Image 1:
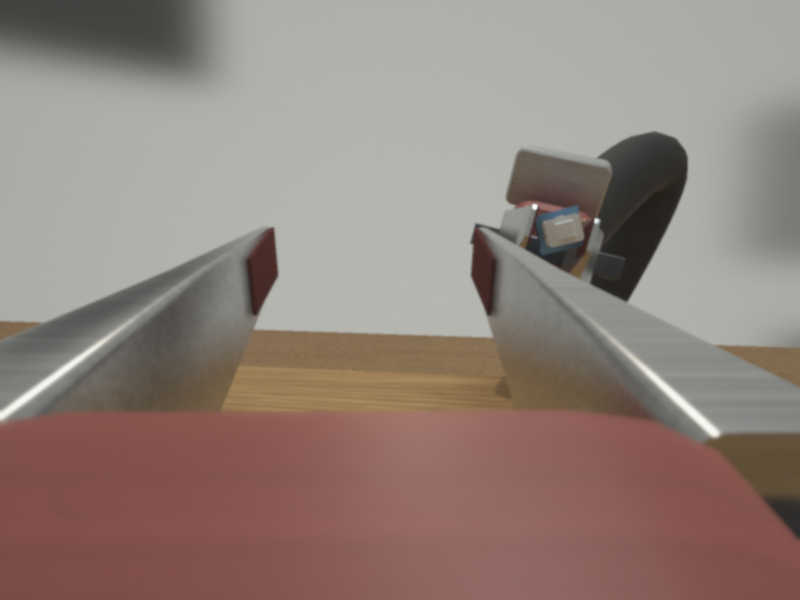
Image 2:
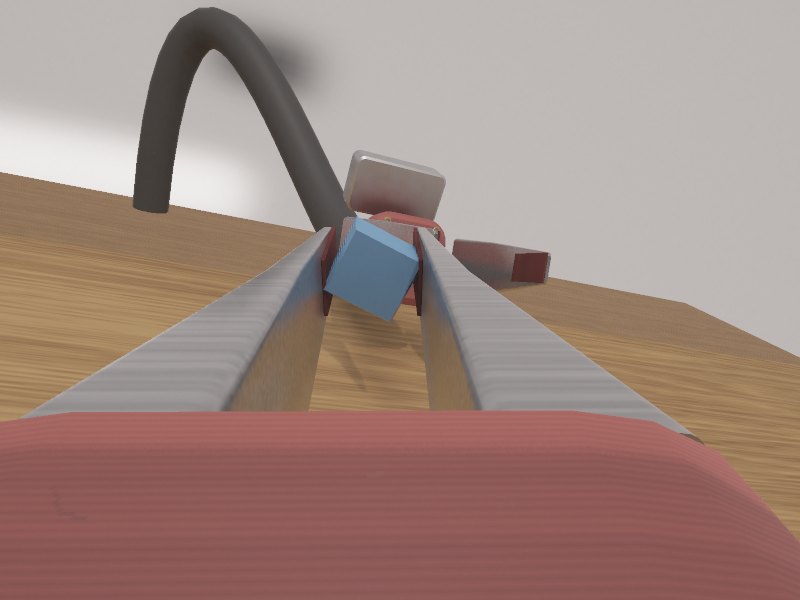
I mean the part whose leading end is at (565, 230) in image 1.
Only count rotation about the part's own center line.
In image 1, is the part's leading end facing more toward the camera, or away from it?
Toward
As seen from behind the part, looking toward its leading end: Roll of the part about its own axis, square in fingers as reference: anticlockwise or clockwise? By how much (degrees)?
Clockwise, 28°
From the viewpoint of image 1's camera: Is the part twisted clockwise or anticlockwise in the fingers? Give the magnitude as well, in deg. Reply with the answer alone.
Anticlockwise, 28°
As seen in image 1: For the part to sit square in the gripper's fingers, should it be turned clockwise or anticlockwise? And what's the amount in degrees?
Clockwise, 28°
